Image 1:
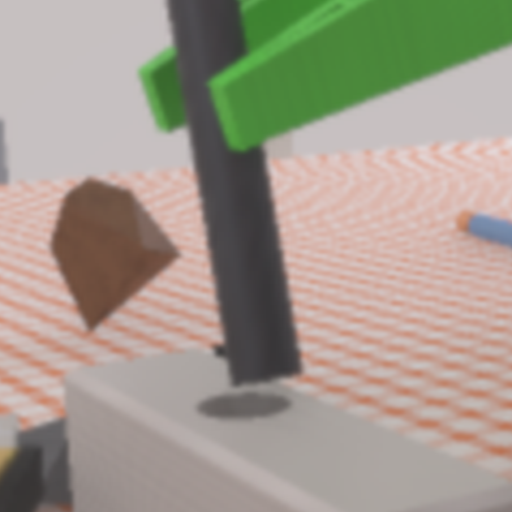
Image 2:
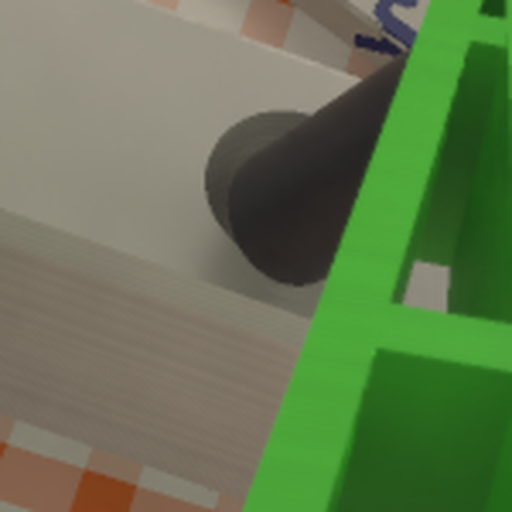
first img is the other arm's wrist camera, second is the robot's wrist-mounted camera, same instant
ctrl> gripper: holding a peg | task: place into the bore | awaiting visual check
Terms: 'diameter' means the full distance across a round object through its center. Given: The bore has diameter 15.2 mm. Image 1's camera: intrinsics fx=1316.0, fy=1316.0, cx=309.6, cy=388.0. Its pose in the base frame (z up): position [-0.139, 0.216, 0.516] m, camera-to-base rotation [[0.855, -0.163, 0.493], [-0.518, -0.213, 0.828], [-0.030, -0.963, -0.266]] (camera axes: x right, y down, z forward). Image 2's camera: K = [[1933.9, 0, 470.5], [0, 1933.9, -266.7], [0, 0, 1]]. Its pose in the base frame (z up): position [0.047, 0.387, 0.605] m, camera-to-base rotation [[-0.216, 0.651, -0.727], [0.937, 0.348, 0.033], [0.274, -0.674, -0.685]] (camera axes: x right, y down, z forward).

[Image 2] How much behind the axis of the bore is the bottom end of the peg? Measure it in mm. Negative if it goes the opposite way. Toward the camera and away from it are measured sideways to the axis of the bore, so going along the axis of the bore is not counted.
-4.8
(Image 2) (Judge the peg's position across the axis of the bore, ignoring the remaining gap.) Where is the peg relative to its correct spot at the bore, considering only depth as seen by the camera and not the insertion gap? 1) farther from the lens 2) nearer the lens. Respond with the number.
2
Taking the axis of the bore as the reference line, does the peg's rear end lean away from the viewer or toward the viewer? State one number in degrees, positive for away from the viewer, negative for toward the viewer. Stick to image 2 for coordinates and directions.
-1
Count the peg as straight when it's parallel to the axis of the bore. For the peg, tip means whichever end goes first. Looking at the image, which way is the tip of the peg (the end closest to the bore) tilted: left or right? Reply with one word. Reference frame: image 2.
left
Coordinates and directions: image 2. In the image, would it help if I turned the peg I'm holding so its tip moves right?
Yes
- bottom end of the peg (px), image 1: (267, 379)
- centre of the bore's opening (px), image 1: (243, 405)
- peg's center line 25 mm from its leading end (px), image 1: (241, 226)
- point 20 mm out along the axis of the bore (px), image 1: (237, 280)
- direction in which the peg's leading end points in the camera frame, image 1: [0.17, 0.98, -0.06]
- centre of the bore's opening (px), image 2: (291, 185)
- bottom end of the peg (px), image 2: (290, 215)
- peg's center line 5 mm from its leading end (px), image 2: (321, 196)
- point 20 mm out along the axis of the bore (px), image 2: (344, 56)
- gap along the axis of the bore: 3.2 mm
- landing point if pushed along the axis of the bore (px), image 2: (282, 234)
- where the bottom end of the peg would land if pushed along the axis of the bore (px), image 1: (268, 399)
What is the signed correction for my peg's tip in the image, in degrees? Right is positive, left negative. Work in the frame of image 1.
-7°
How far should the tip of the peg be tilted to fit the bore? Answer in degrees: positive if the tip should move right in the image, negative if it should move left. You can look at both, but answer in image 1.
-7°
